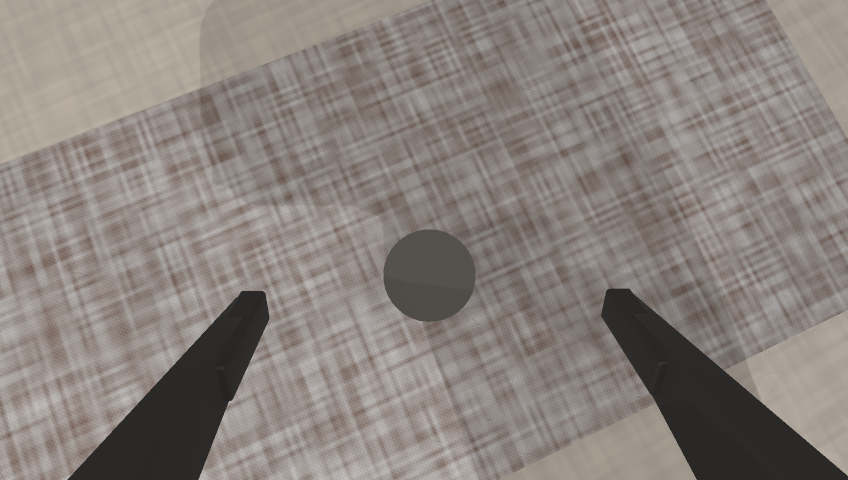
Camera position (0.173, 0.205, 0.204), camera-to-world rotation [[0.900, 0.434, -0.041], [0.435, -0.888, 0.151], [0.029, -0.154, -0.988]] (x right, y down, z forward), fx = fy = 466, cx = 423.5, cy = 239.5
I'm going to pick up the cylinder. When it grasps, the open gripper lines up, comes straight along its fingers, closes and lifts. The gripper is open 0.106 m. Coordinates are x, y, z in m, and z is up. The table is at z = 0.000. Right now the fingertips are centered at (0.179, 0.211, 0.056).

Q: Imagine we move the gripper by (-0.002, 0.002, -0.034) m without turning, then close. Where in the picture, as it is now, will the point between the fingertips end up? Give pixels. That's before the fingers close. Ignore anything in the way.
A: (430, 298)

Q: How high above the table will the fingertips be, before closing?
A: 0.022 m

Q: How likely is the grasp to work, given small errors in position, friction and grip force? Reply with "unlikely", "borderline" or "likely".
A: likely

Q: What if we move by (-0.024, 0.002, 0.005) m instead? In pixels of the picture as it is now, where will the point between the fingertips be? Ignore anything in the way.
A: (370, 262)

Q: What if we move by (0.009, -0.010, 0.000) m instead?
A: (448, 344)

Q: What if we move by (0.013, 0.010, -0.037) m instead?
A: (471, 296)
